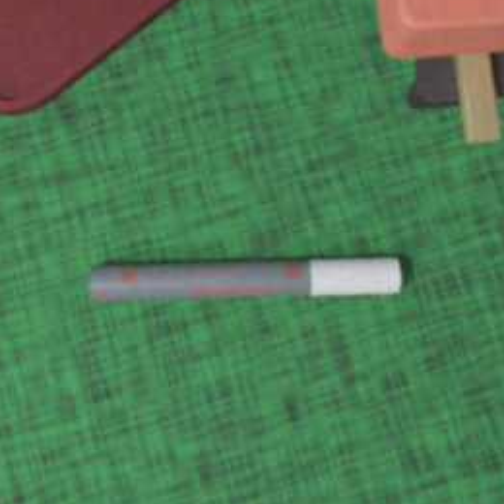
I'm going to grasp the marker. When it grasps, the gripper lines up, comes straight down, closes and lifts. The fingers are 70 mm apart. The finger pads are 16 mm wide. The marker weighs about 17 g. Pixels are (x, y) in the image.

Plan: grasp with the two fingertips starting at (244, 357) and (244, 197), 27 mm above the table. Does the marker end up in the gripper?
No.
